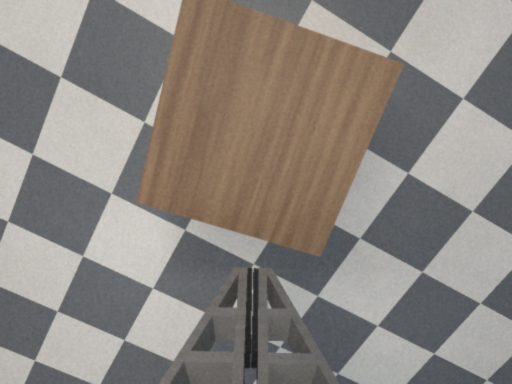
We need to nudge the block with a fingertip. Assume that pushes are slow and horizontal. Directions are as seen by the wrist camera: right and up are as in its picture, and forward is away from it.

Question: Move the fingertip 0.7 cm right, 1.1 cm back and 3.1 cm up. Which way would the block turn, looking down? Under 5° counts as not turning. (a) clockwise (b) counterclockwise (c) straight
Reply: b

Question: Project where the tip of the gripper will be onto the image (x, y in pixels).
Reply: (274, 185)
